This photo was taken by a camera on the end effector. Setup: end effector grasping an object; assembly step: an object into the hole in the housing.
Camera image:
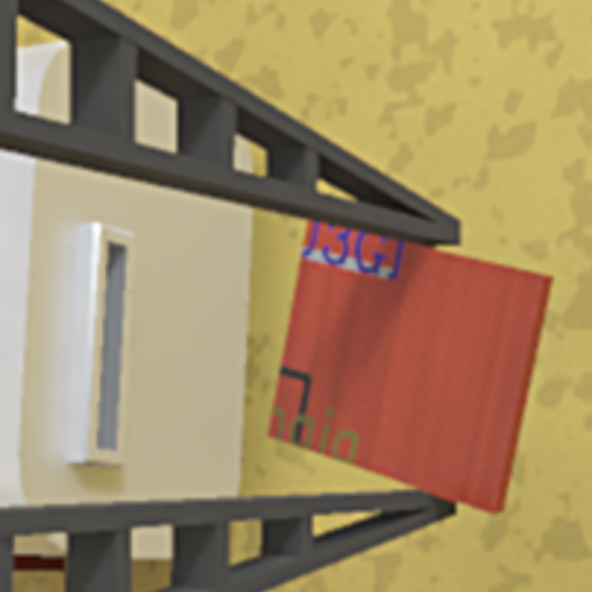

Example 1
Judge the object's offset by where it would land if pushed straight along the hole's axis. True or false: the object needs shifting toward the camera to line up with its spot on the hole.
False

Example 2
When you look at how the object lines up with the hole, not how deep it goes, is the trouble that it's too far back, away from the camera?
No
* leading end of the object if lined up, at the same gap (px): [316, 335]
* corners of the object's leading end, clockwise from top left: [306, 219], [319, 221], [279, 436], [265, 435]
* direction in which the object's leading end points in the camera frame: [-0.81, -0.26, 0.52]
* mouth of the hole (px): [112, 346]

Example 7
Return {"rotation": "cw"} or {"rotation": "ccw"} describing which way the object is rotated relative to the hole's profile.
{"rotation": "ccw"}

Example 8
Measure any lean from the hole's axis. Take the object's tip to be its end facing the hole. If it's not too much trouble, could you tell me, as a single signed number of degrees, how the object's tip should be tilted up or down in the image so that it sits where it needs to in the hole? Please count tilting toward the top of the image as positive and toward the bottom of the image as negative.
-14°

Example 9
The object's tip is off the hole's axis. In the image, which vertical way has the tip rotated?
Up
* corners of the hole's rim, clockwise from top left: [107, 239], [127, 245], [116, 451], [96, 448]
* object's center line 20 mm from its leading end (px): [430, 369]
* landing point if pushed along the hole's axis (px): [85, 340]
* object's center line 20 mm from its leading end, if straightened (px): [449, 321]
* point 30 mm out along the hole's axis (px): [314, 335]
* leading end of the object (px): [292, 329]

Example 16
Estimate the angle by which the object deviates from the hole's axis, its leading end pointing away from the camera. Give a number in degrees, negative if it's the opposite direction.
+9

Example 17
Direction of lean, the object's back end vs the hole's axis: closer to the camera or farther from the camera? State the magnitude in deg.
9° closer
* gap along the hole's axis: 30.2 mm
